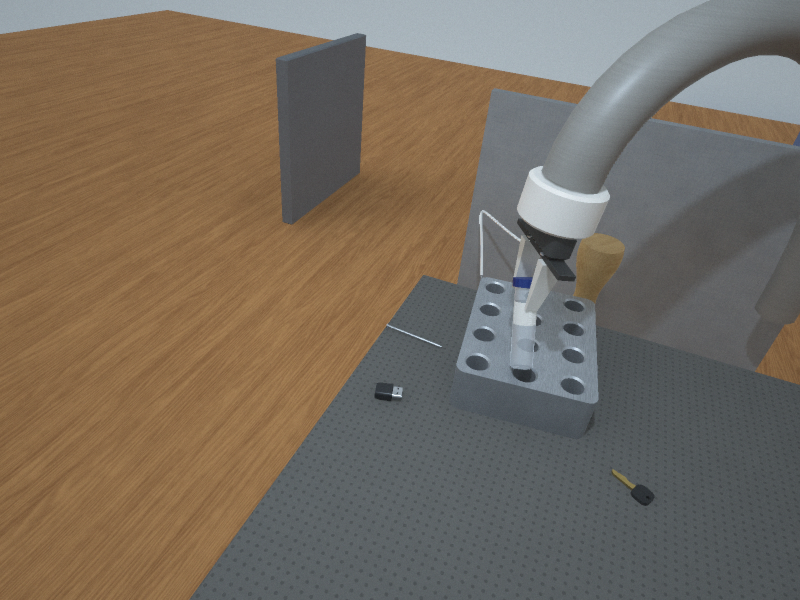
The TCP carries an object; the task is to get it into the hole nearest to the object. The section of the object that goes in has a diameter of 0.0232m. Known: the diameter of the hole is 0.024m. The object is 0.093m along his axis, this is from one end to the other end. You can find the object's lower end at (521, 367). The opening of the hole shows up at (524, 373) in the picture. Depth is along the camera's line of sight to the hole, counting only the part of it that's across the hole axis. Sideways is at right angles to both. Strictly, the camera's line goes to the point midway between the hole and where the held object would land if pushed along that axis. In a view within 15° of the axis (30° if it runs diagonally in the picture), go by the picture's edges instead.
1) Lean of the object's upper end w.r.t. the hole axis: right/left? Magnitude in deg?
12° left

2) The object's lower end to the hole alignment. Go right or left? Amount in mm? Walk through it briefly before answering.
Leading end at (521, 367), hole at (524, 373)
Gap along the axis ≈ 5.9 mm
Pushed straight in, it lands at (519, 371)
Its miss has a component of 5.1 px left
Scale that way ≈ 0.98 px/mm
Offset = 5.1 / 0.98 = 5.2 mm
So: 5.2 mm right

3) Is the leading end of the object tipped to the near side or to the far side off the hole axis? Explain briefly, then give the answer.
If it were straight, the object would be seen about 50° from end-on
It's seen about 75° from end-on
Its upper end leans 75 - 50 = 25° to the far side, so its leading end points to the near side
So: Near side
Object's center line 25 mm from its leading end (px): (522, 343)
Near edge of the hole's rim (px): (522, 380)
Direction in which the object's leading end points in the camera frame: [-0.04, 0.99, 0.15]
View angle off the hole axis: 50°
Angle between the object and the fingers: 27°
